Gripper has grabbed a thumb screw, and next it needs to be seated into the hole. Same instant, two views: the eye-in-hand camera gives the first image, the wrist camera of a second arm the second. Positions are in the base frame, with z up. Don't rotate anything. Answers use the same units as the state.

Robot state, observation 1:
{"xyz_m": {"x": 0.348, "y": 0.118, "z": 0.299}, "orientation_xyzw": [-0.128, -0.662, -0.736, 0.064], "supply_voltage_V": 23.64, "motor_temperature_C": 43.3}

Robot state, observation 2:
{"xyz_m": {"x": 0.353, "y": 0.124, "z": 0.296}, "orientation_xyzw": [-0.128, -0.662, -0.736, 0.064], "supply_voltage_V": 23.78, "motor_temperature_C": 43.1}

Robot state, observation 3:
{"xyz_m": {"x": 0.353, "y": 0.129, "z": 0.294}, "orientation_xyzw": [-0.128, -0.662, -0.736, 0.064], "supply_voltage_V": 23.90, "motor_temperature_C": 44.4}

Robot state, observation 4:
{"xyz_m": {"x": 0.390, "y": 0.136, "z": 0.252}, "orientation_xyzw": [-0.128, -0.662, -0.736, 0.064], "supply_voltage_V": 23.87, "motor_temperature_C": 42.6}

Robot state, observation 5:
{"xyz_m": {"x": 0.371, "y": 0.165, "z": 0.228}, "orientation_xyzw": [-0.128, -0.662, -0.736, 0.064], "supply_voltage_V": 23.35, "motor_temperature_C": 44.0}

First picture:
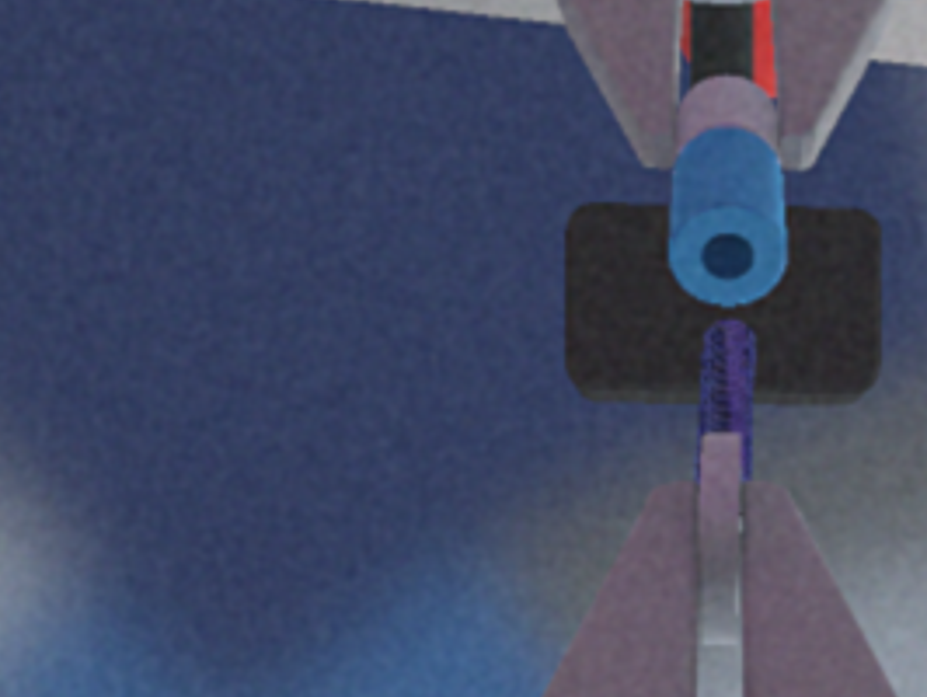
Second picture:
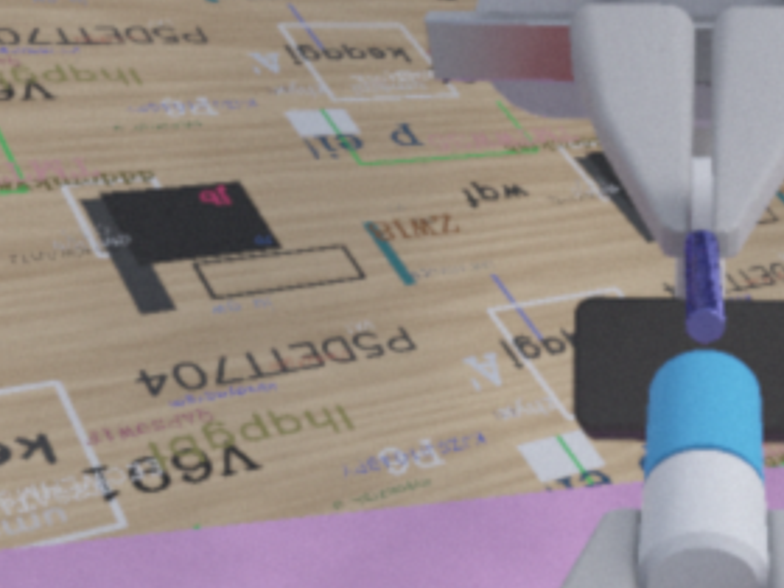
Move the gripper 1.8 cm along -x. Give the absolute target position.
{"x": 0.353, "y": 0.165, "z": 0.228}

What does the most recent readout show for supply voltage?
23.35 V

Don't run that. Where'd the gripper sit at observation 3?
{"x": 0.353, "y": 0.129, "z": 0.294}
